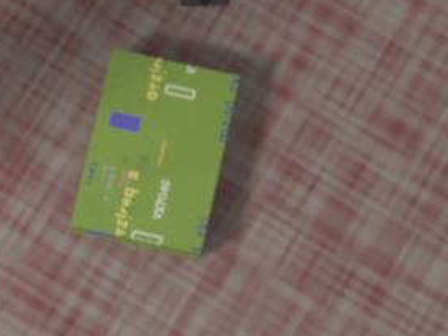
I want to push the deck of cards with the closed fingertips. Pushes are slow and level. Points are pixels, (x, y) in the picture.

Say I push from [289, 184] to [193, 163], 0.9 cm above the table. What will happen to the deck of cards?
It slides along with almost no turn.
